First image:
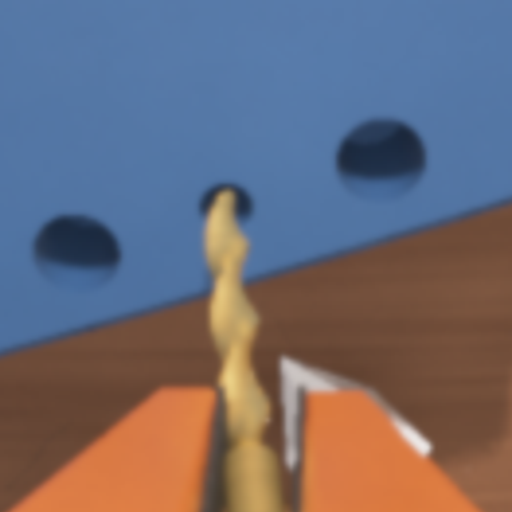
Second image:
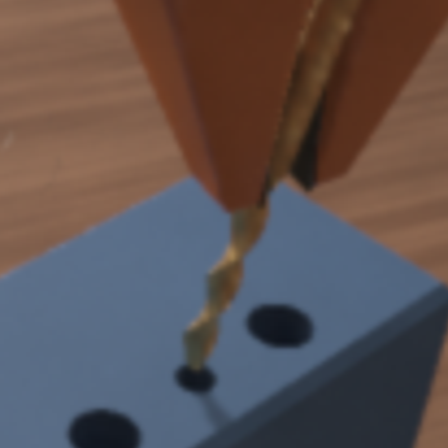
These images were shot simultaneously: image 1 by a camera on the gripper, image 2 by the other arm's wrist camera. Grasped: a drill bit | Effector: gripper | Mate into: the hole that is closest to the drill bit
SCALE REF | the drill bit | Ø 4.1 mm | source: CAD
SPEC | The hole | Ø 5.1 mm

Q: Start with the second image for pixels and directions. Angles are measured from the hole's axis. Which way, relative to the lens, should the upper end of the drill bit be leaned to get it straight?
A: Away from the lens
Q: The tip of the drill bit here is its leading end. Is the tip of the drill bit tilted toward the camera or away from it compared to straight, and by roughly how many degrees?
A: Away from the camera, 7°
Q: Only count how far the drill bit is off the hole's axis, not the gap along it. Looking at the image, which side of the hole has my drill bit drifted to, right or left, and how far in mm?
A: Left, 0.9 mm
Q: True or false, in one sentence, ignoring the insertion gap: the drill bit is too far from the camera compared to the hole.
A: True, it is too far from the camera.
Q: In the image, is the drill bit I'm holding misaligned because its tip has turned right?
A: No
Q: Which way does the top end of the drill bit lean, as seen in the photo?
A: Right
